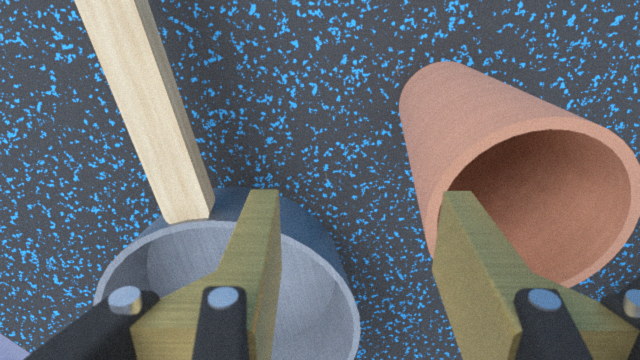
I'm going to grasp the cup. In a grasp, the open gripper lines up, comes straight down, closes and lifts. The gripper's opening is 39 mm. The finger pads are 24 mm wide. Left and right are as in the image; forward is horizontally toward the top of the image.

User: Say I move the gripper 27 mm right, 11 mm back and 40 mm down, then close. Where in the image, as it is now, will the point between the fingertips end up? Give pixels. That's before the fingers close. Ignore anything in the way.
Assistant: [429, 194]

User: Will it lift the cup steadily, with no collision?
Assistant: Yes.
